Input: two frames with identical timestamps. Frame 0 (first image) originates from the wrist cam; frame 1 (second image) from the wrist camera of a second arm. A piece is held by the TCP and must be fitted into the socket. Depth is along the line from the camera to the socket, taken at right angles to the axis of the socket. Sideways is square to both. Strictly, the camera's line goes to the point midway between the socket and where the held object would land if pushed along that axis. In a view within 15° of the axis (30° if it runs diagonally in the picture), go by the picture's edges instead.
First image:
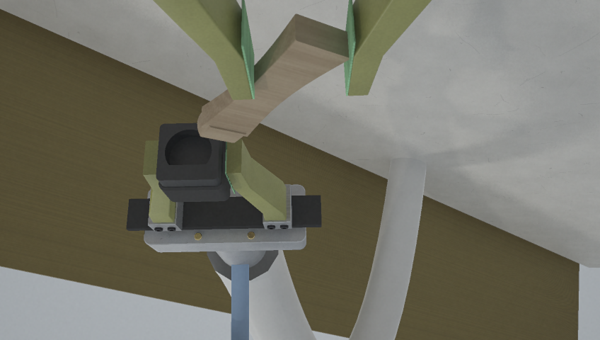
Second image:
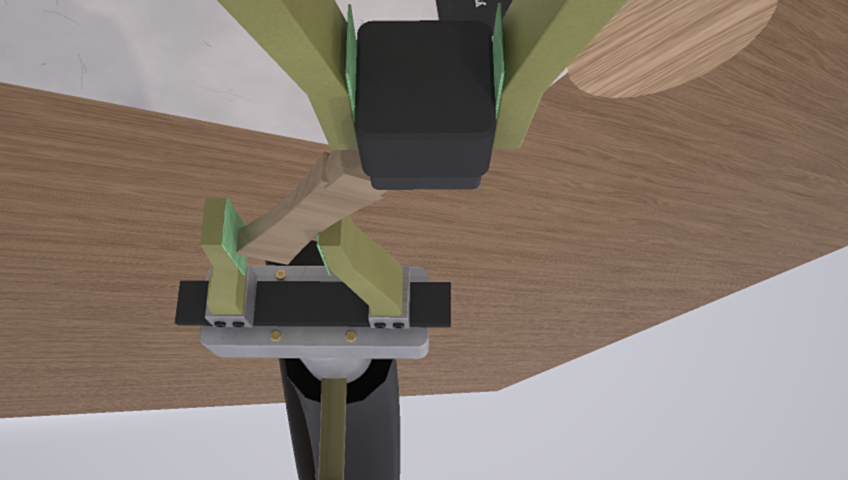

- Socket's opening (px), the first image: (188, 151)
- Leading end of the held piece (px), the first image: (217, 128)
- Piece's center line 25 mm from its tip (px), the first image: (244, 105)
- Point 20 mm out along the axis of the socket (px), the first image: (178, 133)
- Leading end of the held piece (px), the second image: (368, 164)
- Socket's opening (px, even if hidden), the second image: (425, 140)
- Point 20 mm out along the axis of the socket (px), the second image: (425, 174)
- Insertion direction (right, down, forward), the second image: [-0.01, -0.35, -0.94]
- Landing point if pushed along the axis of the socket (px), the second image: (363, 132)
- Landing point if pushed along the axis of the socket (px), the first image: (223, 145)

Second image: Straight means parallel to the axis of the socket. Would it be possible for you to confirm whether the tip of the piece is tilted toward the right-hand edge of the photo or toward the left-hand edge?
It is tilted toward the right-hand edge.

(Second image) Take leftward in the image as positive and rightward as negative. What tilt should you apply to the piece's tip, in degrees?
33°

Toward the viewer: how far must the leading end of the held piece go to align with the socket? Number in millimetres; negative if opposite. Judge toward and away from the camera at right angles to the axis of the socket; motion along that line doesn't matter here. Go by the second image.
3.8

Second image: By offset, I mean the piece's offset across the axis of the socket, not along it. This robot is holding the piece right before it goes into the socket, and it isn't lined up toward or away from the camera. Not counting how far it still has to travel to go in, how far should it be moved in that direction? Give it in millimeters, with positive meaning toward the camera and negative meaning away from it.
+3.8 mm

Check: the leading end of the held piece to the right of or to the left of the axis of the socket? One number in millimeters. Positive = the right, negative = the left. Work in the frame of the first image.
15.4
